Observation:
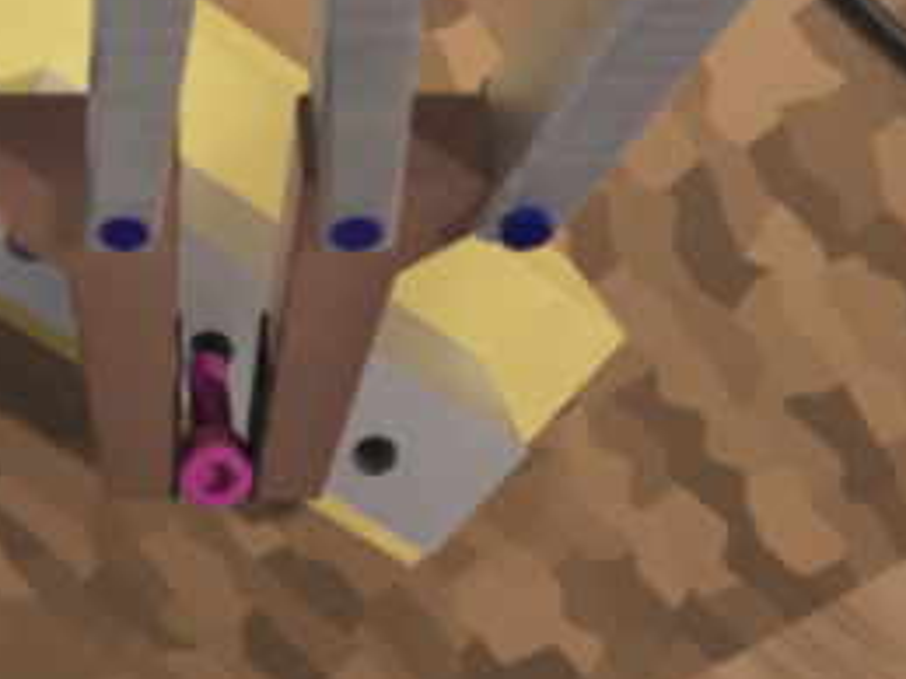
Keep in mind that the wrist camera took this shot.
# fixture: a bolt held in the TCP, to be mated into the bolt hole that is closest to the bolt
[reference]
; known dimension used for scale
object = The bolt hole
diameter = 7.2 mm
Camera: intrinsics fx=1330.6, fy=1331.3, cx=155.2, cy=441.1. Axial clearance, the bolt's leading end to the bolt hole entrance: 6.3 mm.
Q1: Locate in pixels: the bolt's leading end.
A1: [207, 371]

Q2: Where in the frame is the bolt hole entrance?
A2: [209, 352]

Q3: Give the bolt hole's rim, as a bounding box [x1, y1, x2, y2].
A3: [185, 330, 233, 373]

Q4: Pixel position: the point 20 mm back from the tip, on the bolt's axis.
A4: [212, 436]

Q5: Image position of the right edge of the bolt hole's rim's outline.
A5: [233, 350]

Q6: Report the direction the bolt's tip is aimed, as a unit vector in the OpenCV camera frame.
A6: [0.00, -0.48, 0.88]

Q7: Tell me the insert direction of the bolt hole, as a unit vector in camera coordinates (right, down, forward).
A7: [0.01, -0.48, 0.88]

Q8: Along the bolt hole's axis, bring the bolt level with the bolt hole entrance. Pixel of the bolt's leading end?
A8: [206, 352]

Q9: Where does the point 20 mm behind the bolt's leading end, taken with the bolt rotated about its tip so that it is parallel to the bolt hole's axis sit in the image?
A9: [211, 436]

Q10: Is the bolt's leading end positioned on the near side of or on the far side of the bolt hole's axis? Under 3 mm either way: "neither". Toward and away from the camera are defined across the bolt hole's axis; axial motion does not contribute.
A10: neither
